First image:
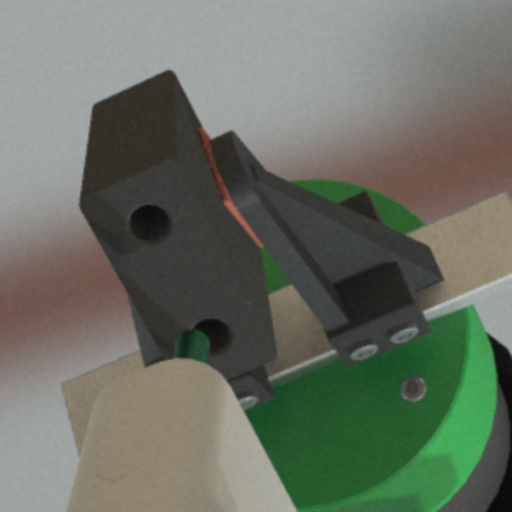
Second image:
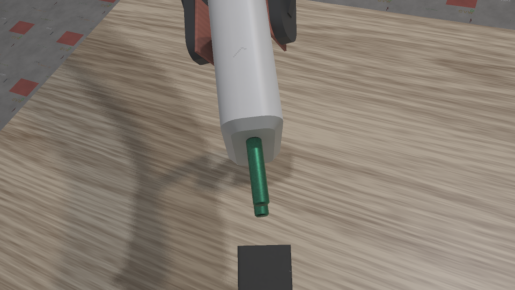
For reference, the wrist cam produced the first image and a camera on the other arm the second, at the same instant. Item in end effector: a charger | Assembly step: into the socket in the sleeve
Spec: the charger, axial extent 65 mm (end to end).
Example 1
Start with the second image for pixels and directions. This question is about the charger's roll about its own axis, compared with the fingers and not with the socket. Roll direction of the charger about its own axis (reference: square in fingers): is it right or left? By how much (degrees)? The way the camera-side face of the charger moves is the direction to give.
Right, 25 degrees

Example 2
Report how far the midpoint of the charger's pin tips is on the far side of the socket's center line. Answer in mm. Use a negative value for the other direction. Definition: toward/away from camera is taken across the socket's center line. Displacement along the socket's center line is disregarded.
-13.7

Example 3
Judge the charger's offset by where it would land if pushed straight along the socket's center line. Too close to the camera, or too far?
Too close.

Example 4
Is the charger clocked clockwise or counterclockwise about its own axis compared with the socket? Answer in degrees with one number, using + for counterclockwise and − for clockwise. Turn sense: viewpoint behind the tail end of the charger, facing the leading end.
0

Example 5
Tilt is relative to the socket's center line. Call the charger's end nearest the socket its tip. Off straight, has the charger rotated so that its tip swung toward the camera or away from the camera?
Toward the camera

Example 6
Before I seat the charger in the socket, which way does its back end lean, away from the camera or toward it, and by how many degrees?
Away from the camera, by 2 degrees.

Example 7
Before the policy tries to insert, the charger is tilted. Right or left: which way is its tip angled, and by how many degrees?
Right, 6 degrees
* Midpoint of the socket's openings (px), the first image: (180, 281)
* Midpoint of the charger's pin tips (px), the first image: (224, 400)
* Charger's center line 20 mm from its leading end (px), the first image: (214, 497)
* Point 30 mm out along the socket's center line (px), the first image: (184, 408)
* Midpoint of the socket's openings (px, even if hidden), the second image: (264, 248)
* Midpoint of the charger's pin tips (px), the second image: (261, 211)
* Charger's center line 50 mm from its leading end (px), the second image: (242, 54)
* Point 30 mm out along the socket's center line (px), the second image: (261, 152)
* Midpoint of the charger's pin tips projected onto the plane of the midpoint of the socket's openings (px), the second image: (262, 245)
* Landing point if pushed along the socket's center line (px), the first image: (221, 361)

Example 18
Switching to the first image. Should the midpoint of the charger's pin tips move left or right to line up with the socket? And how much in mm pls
Left, 4.9 mm
